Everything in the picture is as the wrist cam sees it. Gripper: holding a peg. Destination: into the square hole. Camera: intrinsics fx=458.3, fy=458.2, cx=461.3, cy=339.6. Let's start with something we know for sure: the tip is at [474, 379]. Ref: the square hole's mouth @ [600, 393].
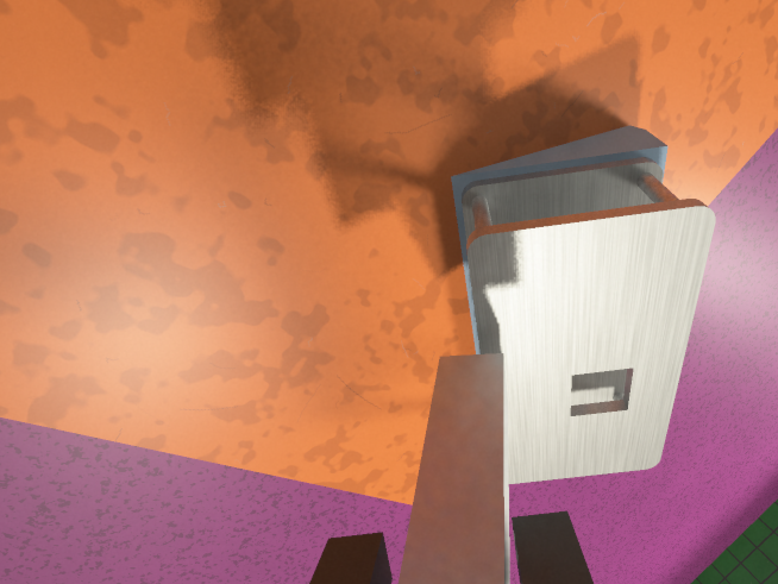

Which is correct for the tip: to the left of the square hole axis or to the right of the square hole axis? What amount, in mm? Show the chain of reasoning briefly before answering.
Tip at [474, 379], square hole at [600, 393]
Gap along the axis ≈ 8.0 mm
Pushed straight in, it lands at [473, 361]
Its miss has a component of 115.8 px left
Scale that way ≈ 3.19 px/mm
Offset = 115.8 / 3.19 = 36.3 mm
Final answer: Left, 36.3 mm
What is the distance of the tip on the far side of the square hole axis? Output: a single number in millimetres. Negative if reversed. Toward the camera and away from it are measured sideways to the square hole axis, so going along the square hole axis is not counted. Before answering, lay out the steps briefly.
Tip at [474, 379], square hole at [600, 393]
Gap along the axis ≈ 8.0 mm
Pushed straight in, it lands at [473, 361]
Its miss has a component of 60.0 px to the near side
Scale that way ≈ 2.27 px/mm
Offset = 60.0 / 2.27 = 26.4 mm
Final answer: -26.4
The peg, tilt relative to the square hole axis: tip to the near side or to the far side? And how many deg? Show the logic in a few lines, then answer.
Tip at [474, 379]
50 mm back along its center line: [462, 540]
If it were straight, that would be at [489, 546]
The difference has a component of 9.8 px to the near side
At about 2.67 px/mm, that's 9.8 / 2.67 = 3.7 mm
Its back end leans asin(3.7 / 50) = 4° that way, so its tip points to the far side
Final answer: Far side, 4°
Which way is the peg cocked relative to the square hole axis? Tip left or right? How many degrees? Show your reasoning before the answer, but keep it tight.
Tip at [474, 379]
50 mm back along its center line: [462, 540]
If it were straight, that would be at [489, 546]
The difference has a component of 23.0 px left
At about 4.81 px/mm, that's 23.0 / 4.81 = 4.8 mm
Its back end leans asin(4.8 / 50) = 6° that way, so its tip points right
Final answer: Right, 6°
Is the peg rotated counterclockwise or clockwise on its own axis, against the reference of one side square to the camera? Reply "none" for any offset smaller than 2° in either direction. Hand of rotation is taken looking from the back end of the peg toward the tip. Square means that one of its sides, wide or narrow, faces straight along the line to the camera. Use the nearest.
Counterclockwise
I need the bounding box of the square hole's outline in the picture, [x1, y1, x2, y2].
[570, 367, 633, 416]
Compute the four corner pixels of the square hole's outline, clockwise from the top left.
[571, 375], [633, 367], [627, 410], [570, 416]
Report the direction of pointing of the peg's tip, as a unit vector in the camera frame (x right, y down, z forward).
[0.07, -0.58, 0.81]
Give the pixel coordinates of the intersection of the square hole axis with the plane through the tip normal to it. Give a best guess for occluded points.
[607, 411]
